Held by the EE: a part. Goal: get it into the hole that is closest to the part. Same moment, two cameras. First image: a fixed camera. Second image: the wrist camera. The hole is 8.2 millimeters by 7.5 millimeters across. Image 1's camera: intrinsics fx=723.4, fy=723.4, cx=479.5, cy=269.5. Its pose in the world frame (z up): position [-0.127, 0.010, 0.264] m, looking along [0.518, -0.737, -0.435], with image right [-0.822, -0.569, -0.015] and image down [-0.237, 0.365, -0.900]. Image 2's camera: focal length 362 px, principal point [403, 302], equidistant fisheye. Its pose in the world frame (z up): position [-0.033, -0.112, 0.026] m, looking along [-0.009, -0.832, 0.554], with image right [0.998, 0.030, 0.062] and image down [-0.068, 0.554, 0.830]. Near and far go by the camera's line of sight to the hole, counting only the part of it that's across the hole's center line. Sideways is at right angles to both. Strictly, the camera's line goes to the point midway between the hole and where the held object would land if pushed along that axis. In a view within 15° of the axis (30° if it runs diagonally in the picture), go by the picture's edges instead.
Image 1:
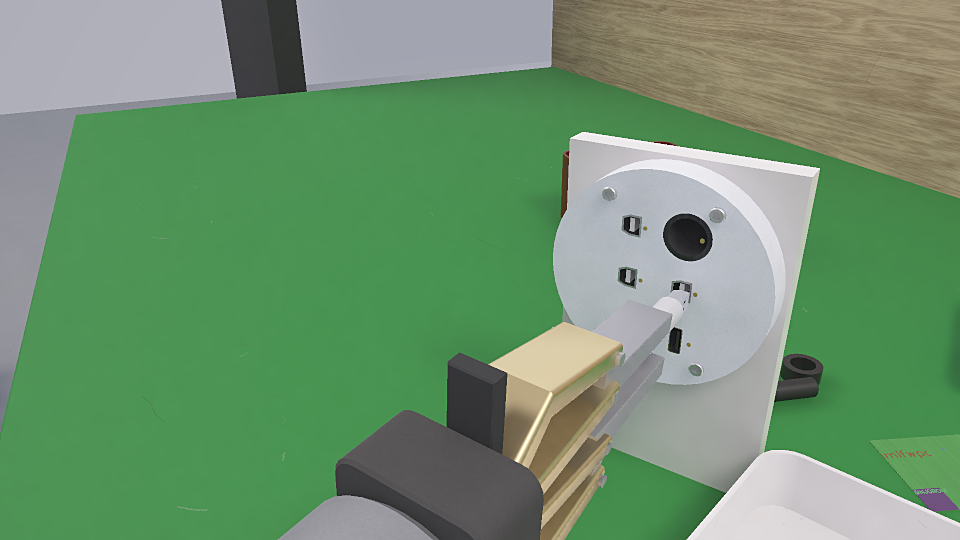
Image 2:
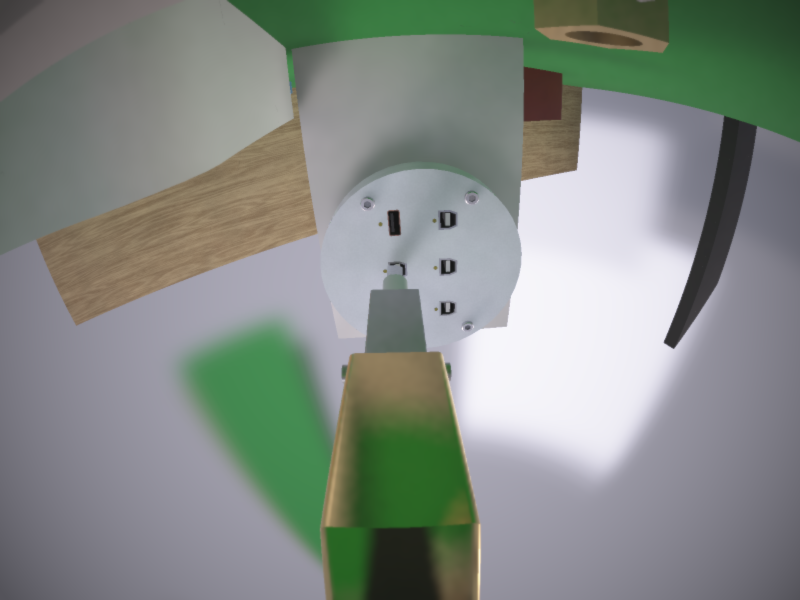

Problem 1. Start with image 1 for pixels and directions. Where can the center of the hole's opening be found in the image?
[681, 290]
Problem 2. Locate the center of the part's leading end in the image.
[680, 298]
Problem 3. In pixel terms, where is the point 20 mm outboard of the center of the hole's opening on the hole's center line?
[663, 309]
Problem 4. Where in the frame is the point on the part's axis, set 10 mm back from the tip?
[672, 307]
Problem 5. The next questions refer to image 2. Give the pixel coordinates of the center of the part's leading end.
[394, 272]
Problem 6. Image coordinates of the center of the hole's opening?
[397, 270]
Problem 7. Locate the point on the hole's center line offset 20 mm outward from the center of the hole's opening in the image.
[398, 290]
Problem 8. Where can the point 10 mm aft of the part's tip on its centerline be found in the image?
[395, 282]
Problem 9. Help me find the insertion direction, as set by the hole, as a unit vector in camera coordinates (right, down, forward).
[-0.03, -0.55, 0.83]
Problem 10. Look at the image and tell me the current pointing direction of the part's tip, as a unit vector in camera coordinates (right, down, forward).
[-0.03, -0.55, 0.83]
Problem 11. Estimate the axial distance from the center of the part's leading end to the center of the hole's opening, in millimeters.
4
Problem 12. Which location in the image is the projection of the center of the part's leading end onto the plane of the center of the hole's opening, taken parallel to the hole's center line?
[394, 268]
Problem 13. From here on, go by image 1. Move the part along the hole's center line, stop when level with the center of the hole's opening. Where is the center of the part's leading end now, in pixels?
[684, 294]
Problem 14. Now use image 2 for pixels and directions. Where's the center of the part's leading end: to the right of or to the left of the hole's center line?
Left
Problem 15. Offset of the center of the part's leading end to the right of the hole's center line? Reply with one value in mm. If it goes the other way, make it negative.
-2
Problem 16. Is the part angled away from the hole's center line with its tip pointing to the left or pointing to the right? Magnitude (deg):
0°
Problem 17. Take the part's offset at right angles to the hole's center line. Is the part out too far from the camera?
No
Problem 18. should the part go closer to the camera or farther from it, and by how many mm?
farther from the camera, 1 mm
